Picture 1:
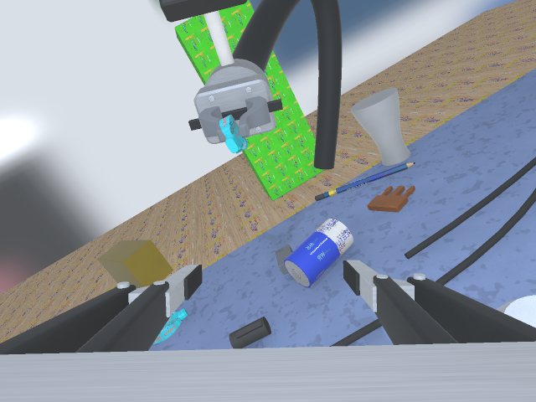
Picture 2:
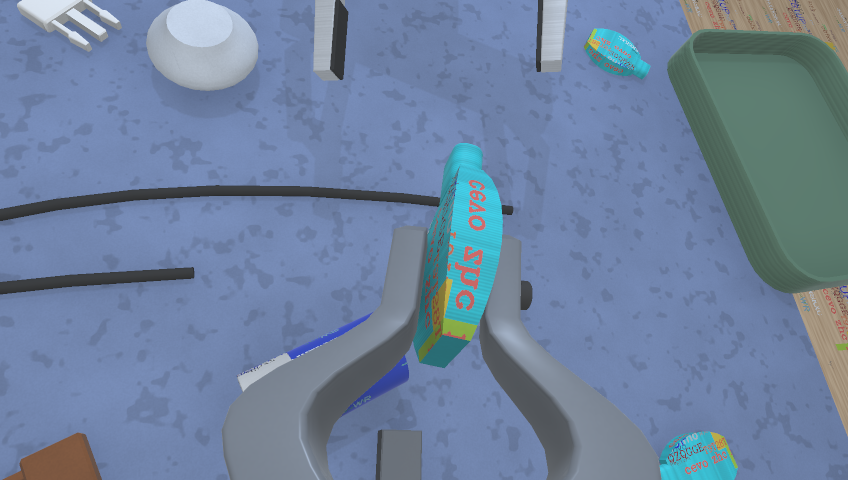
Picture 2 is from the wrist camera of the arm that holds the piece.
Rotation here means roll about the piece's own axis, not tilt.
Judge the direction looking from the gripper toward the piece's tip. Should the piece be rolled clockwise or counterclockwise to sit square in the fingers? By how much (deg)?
counterclockwise, 15°

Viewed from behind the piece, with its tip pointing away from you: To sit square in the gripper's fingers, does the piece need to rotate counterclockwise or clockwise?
counterclockwise

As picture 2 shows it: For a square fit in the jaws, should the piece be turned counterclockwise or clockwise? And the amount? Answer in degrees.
counterclockwise, 15°

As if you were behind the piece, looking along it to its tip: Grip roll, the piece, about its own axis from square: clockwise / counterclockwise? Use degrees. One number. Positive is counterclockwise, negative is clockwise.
-15
